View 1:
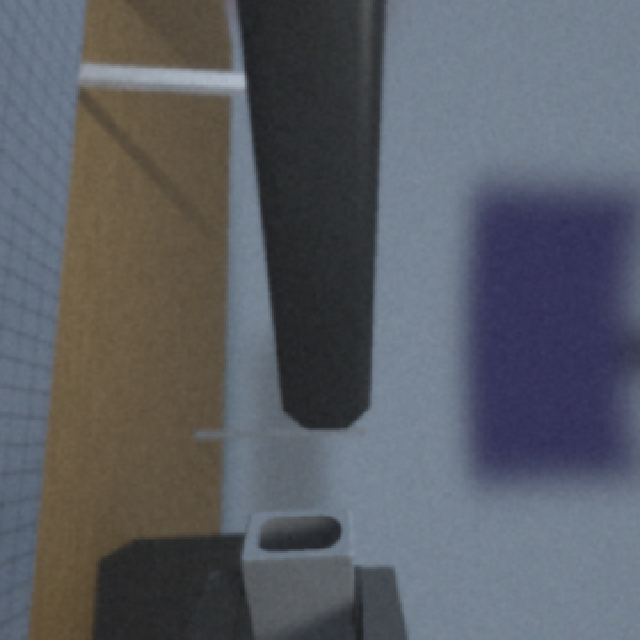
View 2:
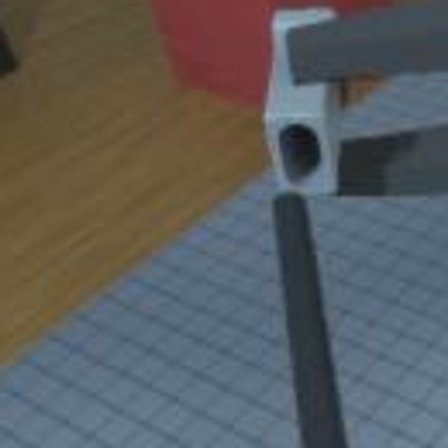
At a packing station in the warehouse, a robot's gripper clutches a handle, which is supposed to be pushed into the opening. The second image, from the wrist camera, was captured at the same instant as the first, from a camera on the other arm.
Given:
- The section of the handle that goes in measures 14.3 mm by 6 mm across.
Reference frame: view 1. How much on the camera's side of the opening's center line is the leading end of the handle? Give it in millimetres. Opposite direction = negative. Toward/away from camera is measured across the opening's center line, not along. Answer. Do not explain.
1
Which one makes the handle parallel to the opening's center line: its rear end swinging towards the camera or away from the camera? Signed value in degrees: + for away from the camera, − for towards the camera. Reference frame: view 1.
9
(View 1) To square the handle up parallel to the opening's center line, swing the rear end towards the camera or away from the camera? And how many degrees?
Away, 9°
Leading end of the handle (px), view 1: (327, 422)
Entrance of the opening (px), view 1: (298, 532)
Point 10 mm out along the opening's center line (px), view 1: (294, 493)
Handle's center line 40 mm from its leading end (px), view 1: (317, 165)
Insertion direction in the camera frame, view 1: [0.00, 0.89, 0.45]
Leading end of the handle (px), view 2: (291, 209)
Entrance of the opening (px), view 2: (301, 157)
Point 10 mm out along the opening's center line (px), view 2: (298, 186)
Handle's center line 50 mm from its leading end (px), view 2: (320, 415)
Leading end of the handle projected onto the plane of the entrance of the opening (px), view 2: (299, 131)
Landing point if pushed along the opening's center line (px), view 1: (332, 533)
